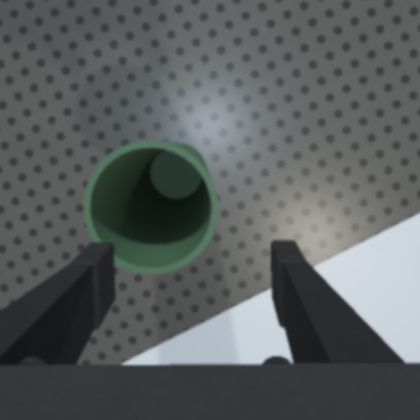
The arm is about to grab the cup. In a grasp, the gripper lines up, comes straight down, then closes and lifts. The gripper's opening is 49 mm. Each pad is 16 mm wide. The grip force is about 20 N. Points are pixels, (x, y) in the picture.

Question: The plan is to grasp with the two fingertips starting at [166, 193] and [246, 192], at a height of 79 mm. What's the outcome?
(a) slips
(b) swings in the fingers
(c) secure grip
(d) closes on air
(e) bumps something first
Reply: c
